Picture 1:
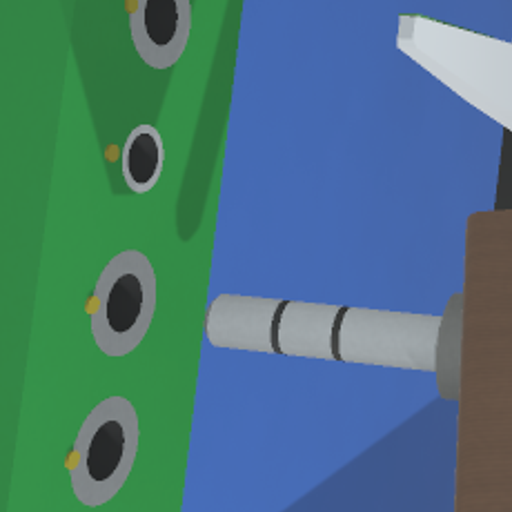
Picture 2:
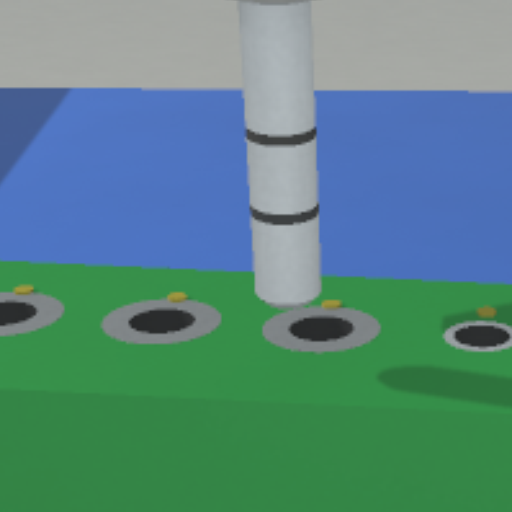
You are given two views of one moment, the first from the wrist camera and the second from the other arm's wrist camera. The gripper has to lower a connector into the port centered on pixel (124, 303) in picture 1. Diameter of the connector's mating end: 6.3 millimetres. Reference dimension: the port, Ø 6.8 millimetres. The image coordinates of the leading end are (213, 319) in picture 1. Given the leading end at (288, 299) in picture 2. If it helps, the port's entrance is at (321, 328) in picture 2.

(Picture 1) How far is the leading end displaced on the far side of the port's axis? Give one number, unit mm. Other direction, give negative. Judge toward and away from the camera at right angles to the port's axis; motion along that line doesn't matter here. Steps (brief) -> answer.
Picture 1: leading end at (213, 319), port at (124, 303)
Picture 2: leading end at (288, 299), port at (321, 328)
Let g be the gap along the axis, d the offset away from picture 1's camera, and s the offset downward in picture 1
s ≈ 0.5 mm
In picture 1 it looks 10.3 mm out along the axis: 0.83 g + 0.56 d = 10.3
In picture 2 it looks 2.9 mm out along the axis: 0.92 g - 0.37 d + 0.11 s = 2.9
Solving: g = 6.6 mm, d = 8.7 mm
Answer: 8.7
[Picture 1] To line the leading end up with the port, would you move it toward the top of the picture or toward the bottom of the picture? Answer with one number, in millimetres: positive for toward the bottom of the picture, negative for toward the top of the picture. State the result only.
-0.5
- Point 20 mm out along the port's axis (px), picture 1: (281, 323)
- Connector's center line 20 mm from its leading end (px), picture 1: (369, 336)
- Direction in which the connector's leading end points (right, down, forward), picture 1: [-0.98, -0.07, 0.21]
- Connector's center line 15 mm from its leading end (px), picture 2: (281, 150)
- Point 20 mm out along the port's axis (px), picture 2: (314, 140)
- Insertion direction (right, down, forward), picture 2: [-0.03, 0.89, 0.46]
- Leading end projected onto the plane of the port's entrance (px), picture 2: (291, 361)
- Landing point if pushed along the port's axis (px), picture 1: (165, 312)
